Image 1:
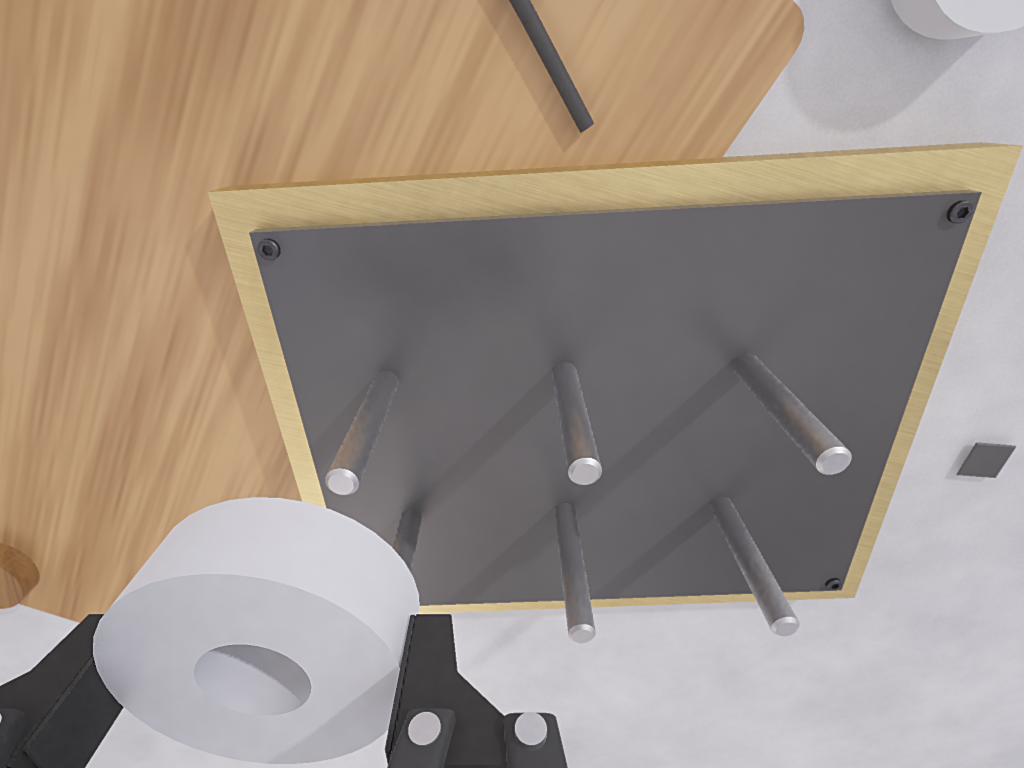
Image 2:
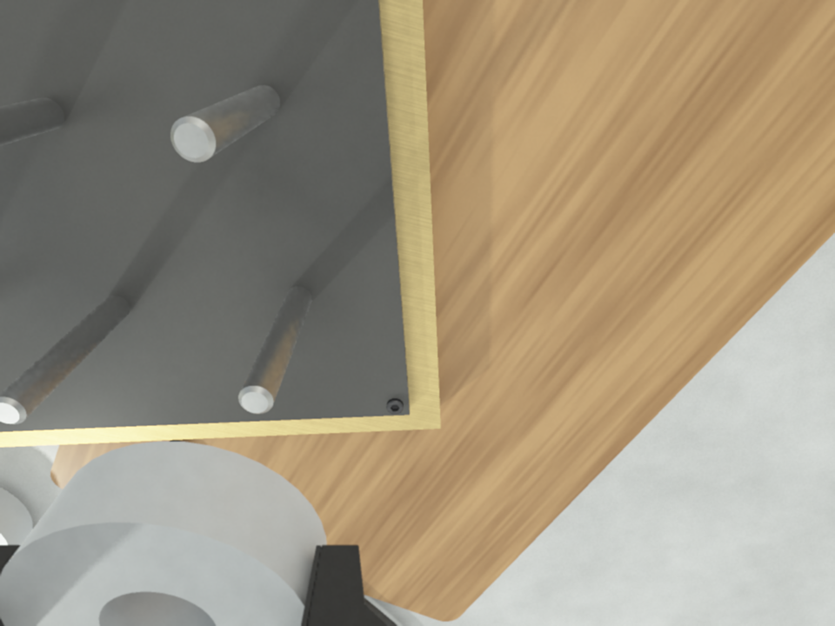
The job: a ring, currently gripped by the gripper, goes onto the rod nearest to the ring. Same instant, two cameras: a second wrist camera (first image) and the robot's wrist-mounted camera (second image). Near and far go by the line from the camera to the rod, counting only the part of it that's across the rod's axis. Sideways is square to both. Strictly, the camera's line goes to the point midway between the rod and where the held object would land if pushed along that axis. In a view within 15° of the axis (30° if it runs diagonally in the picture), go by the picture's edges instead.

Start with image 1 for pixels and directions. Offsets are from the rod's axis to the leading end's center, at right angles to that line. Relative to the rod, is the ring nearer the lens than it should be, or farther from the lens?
Nearer
